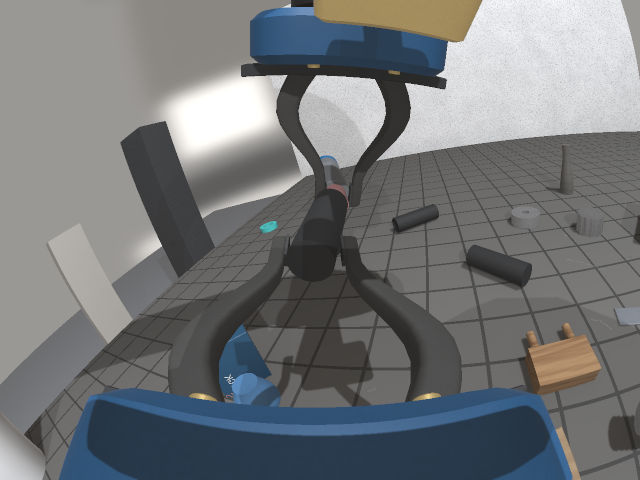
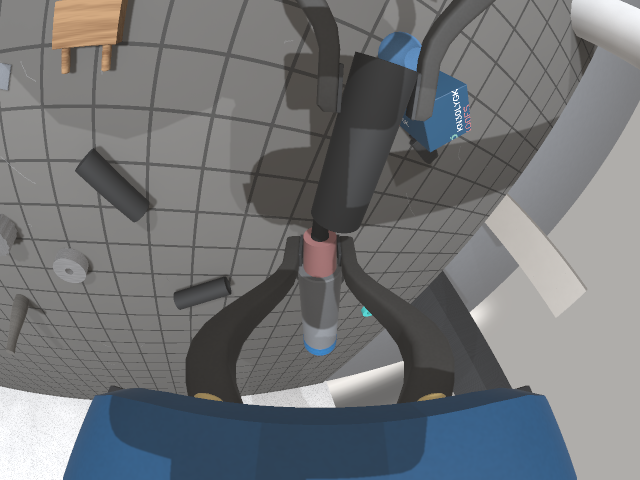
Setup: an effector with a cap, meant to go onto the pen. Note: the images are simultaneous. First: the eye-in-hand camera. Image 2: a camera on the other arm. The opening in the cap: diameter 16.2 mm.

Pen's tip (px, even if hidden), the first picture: [340, 213]
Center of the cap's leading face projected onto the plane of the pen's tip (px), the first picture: [330, 202]
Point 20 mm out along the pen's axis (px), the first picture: [345, 230]
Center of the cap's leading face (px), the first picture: [330, 204]
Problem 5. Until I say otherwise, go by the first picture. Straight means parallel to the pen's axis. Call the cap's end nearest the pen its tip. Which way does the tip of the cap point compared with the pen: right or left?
Right
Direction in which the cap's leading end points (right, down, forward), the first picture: [0.17, -0.49, 0.85]
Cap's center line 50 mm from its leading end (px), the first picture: [312, 255]
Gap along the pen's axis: 2.8 mm
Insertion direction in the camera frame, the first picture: [-0.06, -0.51, 0.86]
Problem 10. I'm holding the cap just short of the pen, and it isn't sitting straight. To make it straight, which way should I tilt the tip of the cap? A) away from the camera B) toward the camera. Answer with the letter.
B
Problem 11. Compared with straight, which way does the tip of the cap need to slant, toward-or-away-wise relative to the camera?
Toward the camera
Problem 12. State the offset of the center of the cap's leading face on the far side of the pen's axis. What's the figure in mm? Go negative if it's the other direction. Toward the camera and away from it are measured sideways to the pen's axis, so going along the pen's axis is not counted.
-7.7
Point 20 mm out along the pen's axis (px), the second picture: [319, 164]
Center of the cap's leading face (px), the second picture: [336, 217]
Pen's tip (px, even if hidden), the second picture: [319, 213]
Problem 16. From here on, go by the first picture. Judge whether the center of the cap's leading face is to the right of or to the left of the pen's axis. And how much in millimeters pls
Left, 3.6 mm
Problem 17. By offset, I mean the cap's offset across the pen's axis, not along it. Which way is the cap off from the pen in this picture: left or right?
left
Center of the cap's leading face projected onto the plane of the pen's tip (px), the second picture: [335, 223]
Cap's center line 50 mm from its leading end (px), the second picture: [382, 76]
